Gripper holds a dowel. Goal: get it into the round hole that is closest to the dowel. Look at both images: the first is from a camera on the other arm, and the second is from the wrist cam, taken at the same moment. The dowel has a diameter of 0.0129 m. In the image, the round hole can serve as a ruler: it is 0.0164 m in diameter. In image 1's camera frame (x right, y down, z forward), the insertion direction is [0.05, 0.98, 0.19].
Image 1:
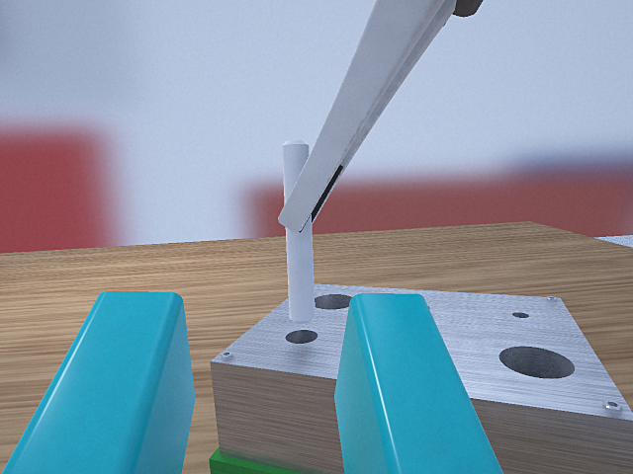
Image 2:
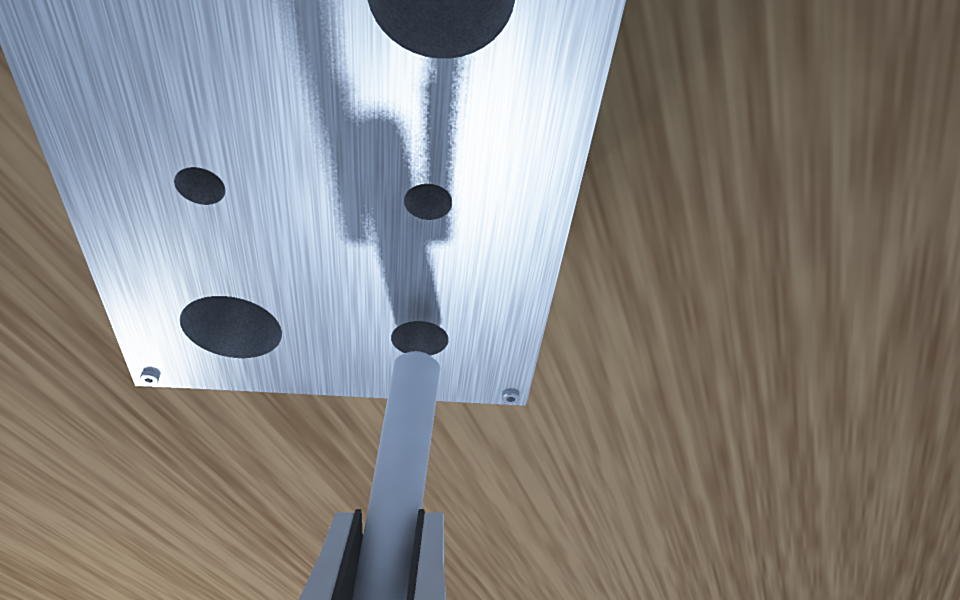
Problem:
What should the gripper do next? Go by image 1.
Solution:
Tilt the dowel's back end 4° nearer to the camera, pivoting on its tip. Then push it straight in.
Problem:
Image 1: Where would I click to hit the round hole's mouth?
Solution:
(301, 336)
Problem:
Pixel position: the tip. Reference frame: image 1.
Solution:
(302, 321)
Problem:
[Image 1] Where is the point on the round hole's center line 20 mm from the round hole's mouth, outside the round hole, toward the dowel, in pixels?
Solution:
(299, 298)
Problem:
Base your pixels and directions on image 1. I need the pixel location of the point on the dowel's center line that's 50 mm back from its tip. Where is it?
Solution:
(298, 221)
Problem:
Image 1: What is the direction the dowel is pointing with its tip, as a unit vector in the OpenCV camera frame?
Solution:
[0.04, 0.99, 0.11]
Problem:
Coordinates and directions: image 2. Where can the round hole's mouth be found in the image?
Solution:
(419, 339)
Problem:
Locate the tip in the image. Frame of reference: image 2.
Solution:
(418, 360)
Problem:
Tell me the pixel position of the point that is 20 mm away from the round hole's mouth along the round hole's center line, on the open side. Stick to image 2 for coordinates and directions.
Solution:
(416, 398)
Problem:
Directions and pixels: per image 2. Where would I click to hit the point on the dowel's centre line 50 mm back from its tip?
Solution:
(391, 530)
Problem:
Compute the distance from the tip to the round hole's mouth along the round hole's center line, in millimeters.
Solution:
8.3 mm
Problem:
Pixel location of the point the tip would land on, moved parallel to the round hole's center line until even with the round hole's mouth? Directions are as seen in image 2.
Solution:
(419, 337)
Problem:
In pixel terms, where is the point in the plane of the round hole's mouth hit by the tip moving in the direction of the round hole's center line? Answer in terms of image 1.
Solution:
(303, 336)
